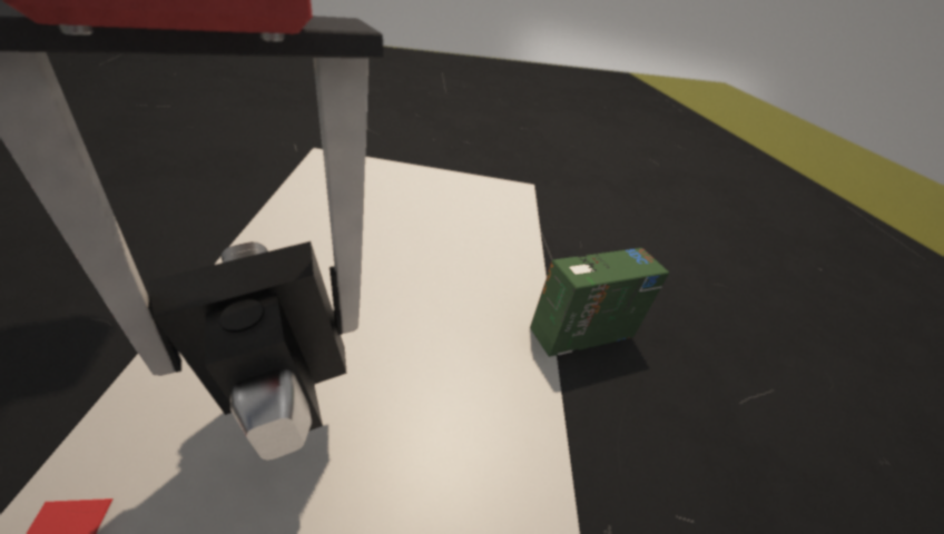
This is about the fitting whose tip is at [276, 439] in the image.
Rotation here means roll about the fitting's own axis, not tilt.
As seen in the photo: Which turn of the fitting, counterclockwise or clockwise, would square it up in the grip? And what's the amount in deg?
clockwise, 8°

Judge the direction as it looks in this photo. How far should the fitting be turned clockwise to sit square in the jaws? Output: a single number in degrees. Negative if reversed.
+8

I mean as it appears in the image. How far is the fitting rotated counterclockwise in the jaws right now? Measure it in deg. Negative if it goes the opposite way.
+8

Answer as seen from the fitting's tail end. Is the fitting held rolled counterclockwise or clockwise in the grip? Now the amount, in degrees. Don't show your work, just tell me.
clockwise, 8°
